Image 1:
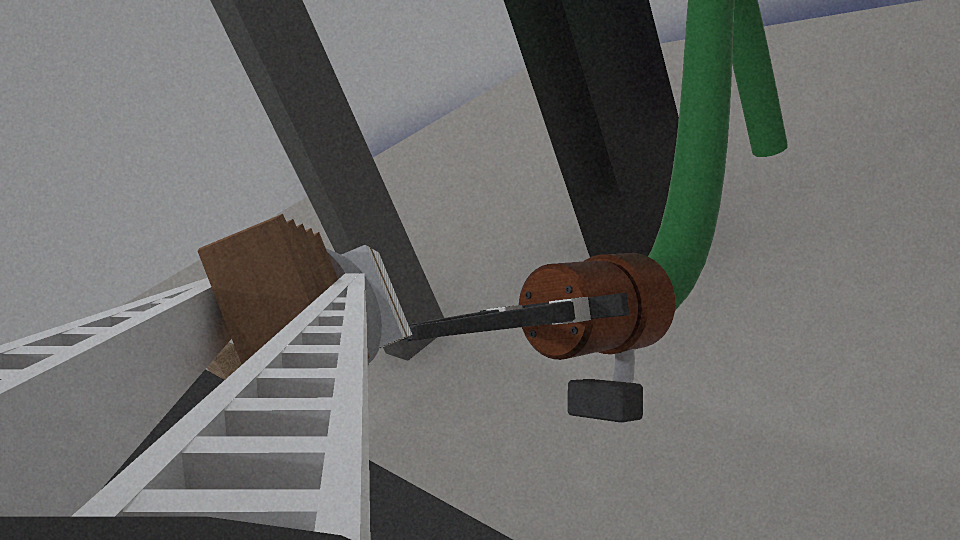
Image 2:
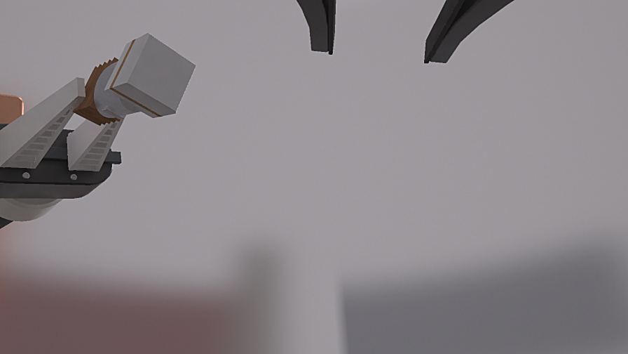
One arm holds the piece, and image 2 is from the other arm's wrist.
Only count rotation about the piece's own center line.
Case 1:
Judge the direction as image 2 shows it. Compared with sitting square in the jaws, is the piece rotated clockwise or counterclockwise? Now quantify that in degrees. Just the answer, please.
clockwise, 22°
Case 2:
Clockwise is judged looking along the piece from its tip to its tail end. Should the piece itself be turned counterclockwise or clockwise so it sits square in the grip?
counterclockwise
